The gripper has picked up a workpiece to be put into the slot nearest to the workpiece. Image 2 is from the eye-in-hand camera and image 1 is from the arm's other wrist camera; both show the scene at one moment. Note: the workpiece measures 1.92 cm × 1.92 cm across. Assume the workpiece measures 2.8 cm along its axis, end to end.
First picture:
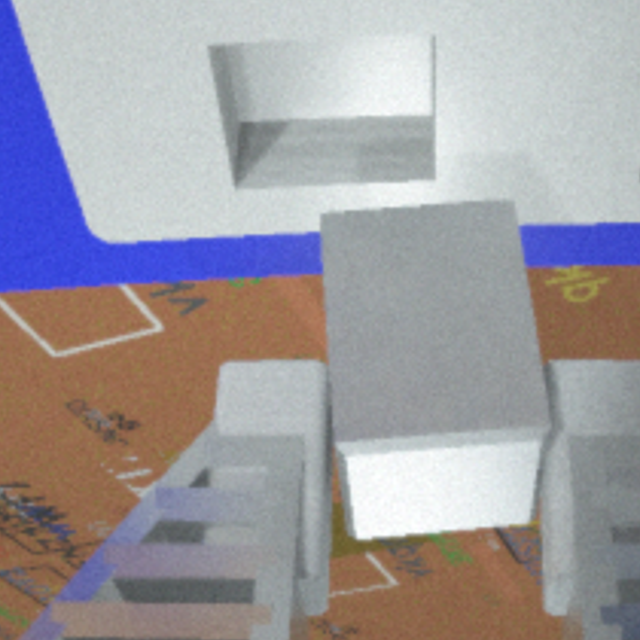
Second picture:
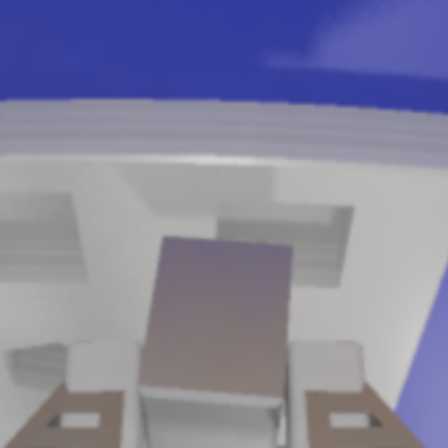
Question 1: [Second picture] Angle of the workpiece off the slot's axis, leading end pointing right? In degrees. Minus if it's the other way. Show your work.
Leading end at [227, 275]
20 mm back along its center line: [215, 385]
If it were straight, that would be at [222, 386]
The difference has a component of 7.6 px left
At about 6.99 px/mm, that's 7.6 / 6.99 = 1.1 mm
Its rear end leans asin(1.1 / 20) = 3° that way, so its leading end points right
So: 3
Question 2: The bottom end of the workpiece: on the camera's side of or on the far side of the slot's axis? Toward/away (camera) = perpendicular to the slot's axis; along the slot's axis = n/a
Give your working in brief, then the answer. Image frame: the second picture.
The second picture: leading end at [227, 275], slot at [281, 246]
The first picture: leading end at [417, 257], slot at [327, 116]
Let g be the gap along the axis, d the offset away from the second picture's camera, and s the offset to the right in the second picture
s ≈ -8.7 mm
In the second picture it looks 4.5 mm out along the axis: 0.77 g + 0.63 d + 0.02 s = 4.5
In the first picture it looks 14.7 mm out along the axis: 0.72 g - 0.69 d + 0.07 s = 14.7
Solving: g = 13.1 mm, d = -8.6 mm
So: camera's side
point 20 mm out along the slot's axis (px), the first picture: [326, 266]
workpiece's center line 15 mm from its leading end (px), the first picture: [430, 378]
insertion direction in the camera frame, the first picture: [-0.04, -0.89, 0.46]
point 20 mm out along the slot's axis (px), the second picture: [281, 344]
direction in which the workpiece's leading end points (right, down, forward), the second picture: [0.10, -0.87, 0.47]
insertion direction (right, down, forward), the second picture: [0.04, -0.88, 0.47]
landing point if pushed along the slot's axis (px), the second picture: [230, 212]
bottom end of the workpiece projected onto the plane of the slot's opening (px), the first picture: [413, 164]
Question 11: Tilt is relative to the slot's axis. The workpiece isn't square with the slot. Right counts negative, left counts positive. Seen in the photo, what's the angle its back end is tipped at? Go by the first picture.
-3°
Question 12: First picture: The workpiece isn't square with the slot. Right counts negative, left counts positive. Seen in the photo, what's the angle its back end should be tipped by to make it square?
3°
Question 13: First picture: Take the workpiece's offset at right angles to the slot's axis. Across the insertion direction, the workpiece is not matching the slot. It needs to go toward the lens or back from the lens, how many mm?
Toward the lens, 8.0 mm.
